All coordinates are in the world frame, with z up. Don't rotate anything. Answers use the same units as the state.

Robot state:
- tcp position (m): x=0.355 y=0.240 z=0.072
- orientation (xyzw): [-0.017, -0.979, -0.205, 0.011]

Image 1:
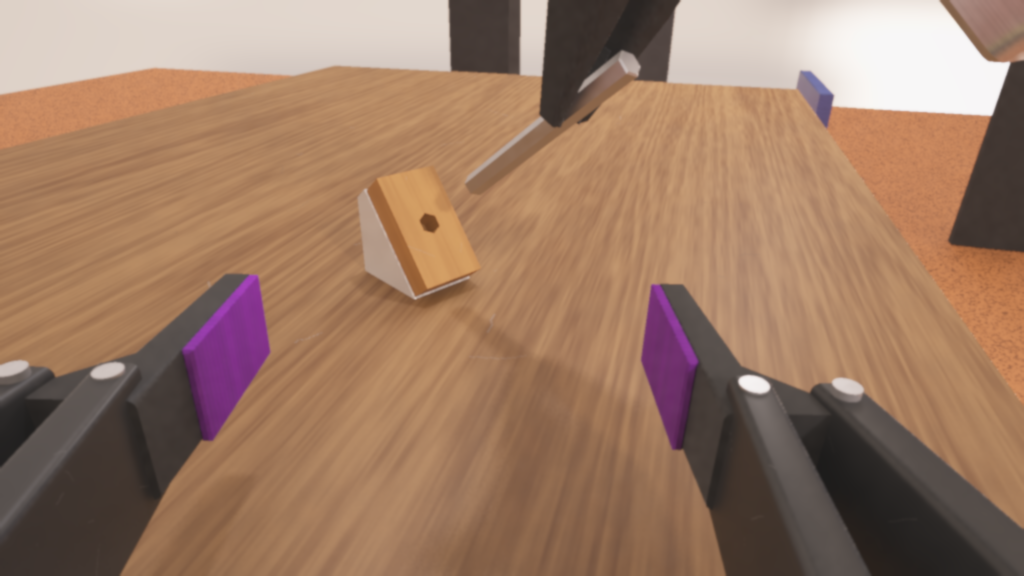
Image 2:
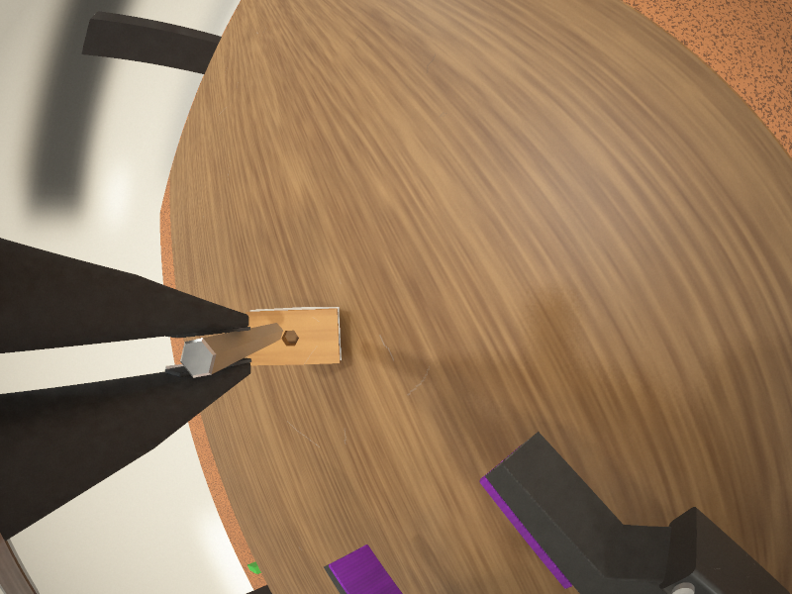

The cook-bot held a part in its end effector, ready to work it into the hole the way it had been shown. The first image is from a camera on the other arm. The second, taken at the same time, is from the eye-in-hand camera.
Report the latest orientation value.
[-0.017, -0.979, -0.205, 0.011]
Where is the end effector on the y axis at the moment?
0.240 m
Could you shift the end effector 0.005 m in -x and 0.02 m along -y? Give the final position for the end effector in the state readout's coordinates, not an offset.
x=0.350 y=0.220 z=0.072
